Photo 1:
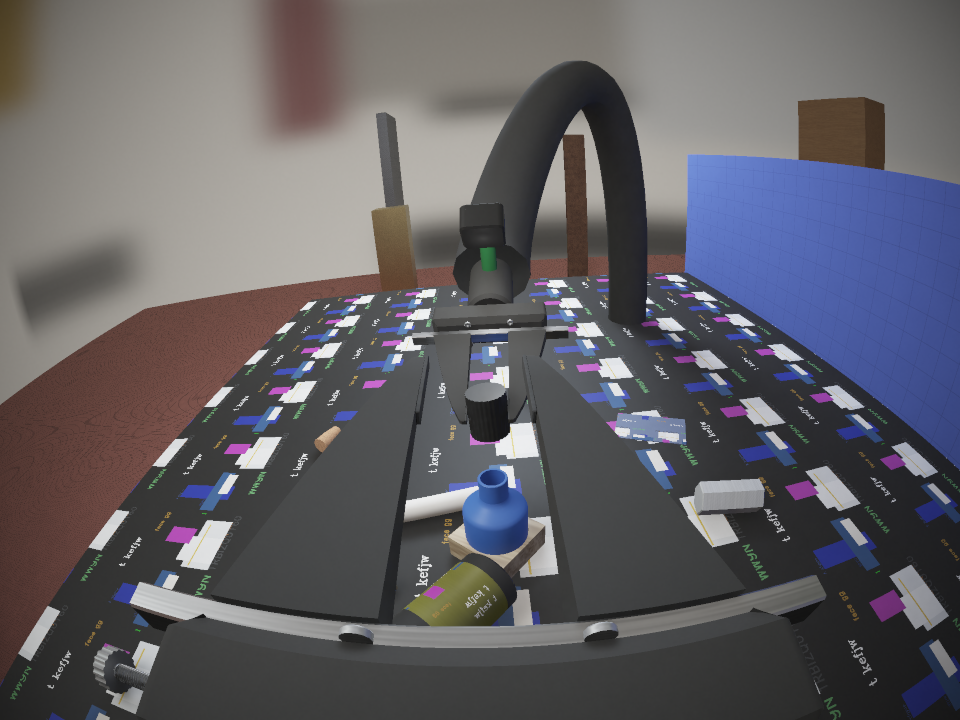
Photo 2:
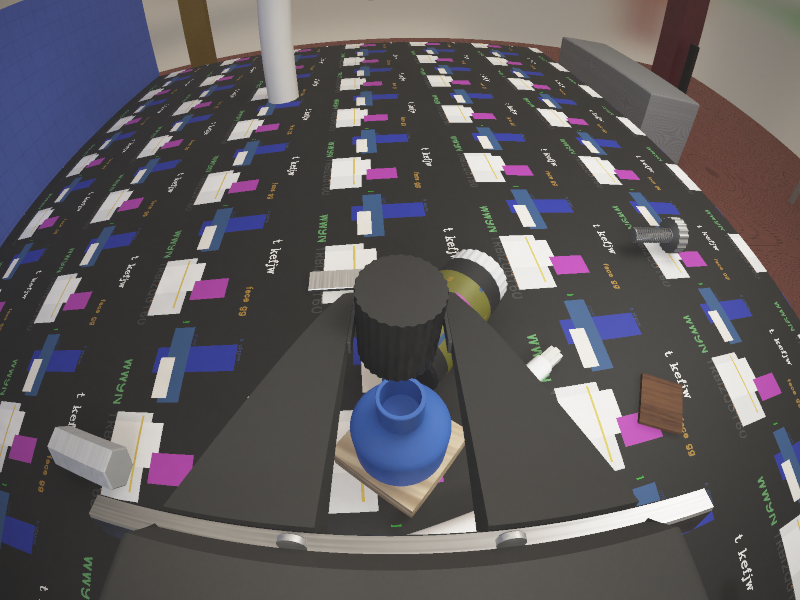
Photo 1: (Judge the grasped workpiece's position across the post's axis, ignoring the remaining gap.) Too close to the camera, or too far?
Too far.
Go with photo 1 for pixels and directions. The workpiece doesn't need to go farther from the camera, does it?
No, it doesn't.
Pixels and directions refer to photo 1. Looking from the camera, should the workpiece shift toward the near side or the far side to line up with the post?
Near side
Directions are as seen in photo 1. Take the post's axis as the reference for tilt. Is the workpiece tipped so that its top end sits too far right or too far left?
left
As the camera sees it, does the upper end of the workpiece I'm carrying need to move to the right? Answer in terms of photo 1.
Yes
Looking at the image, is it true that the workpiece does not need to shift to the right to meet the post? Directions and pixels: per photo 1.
Yes
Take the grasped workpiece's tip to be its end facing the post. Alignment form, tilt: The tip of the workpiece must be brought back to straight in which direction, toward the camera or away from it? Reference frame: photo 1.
The tip must be brought back 2° away from the camera.
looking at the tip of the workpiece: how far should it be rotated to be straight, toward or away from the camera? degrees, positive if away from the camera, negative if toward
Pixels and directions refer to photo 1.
+2°
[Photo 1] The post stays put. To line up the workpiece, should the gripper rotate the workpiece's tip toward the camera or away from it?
Rotate the tip 2° away from the camera.
